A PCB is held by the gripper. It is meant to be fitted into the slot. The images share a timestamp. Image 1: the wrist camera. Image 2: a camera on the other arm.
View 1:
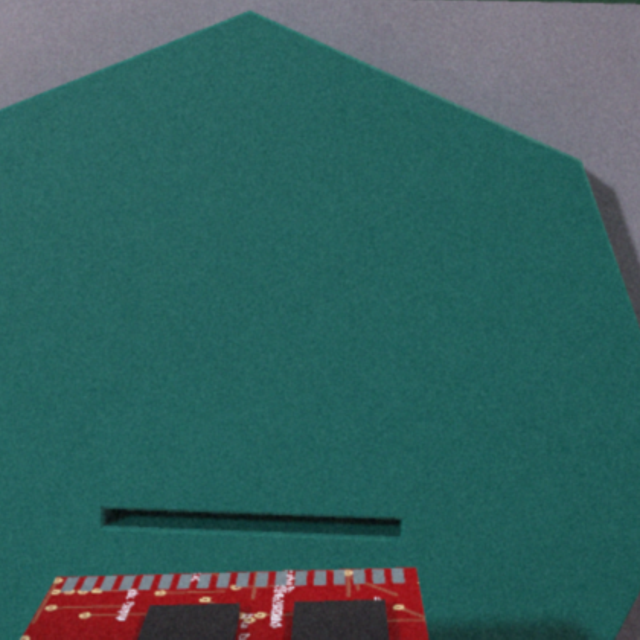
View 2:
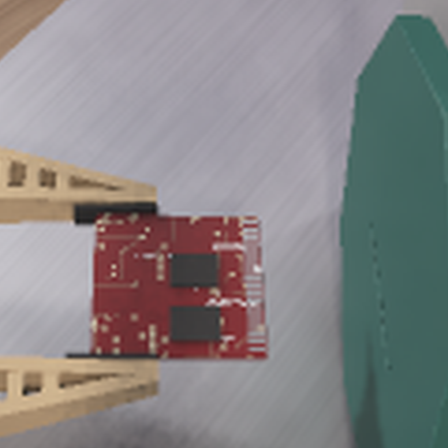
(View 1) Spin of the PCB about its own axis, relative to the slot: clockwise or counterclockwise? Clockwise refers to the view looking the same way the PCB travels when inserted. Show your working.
Across its leading end, its midline runs from (58, 583) to (415, 573)
Matched to the slot, that would run from (57, 571) to (415, 585)
So it's rolled about 4° counterclockwise
So: counterclockwise
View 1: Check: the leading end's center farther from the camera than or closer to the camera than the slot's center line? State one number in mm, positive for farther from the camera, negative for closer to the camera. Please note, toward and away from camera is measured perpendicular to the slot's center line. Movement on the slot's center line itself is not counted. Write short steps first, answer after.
View 1: leading end at (235, 578), slot at (252, 523)
View 2: leading end at (262, 285), slot at (379, 294)
Let g be the gap along the axis, d the offset away from view 1's camera, and s the offset to the right in view 1
s ≈ -0.6 mm
In view 1 it looks 5.9 mm out along the axis: 0.36 g + 0.93 d + 0.01 s = 5.9
In view 2 it looks 26.2 mm out along the axis: 0.98 g + 0.21 d - 0.07 s = 26.2
Solving: g = 27.6 mm, d = -4.3 mm
So: -4.3
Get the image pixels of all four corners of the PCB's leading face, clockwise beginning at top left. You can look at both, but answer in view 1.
(57, 576), (415, 566), (415, 581), (58, 590)
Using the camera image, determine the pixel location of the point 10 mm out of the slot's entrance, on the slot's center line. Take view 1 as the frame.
(246, 553)
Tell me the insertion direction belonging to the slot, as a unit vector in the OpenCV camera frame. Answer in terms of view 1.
[0.03, -0.15, 0.99]
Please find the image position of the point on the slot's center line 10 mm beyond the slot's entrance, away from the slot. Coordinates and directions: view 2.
(336, 294)
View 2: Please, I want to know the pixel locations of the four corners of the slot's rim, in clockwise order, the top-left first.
(371, 221), (388, 367), (386, 372), (369, 226)
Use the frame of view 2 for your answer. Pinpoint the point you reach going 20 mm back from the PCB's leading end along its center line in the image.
(173, 285)
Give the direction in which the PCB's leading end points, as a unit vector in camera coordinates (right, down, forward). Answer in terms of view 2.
[1.00, 0.00, 0.00]
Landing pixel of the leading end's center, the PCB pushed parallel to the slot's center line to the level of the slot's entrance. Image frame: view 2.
(382, 285)
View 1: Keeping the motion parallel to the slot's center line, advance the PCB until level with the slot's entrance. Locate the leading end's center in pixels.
(253, 491)
